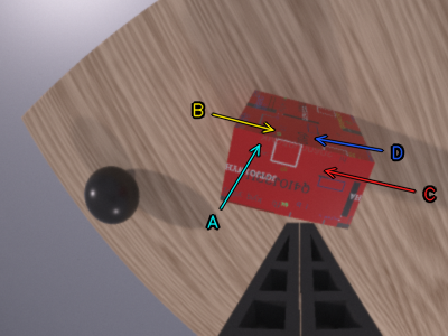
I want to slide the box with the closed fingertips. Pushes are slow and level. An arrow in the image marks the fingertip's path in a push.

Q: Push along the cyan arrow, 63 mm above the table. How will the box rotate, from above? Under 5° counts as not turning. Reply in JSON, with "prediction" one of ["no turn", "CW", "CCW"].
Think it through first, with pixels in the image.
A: The push goes from (220, 208) to (259, 145).
In the image, it goes mostly up.
The center of mass is at (295, 152). Projected to the push's height, it's at (295, 161).
The push's line passes left of the center of mass.
Pushing up, left of the center of mass, turns it clockwise.
Answer: {"prediction": "CW"}
